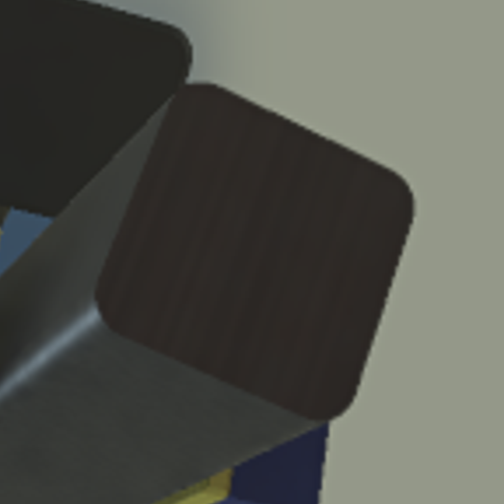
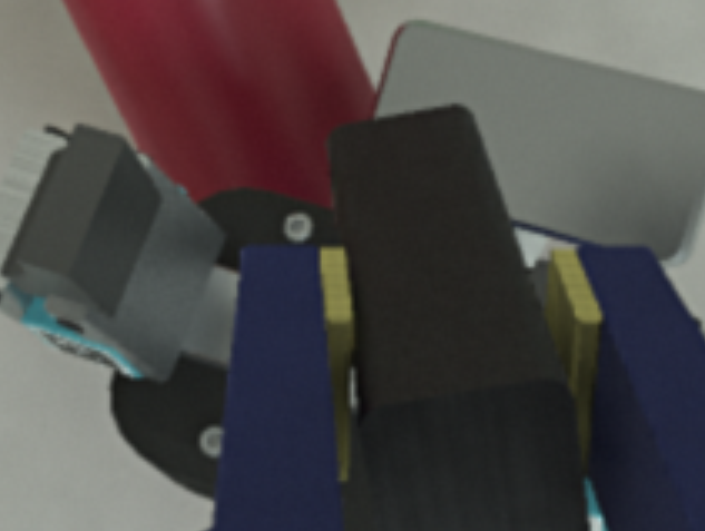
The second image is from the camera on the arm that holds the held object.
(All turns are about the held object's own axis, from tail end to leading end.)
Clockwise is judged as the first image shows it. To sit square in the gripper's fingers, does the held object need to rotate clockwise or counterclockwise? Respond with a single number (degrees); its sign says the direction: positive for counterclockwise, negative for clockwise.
11.0
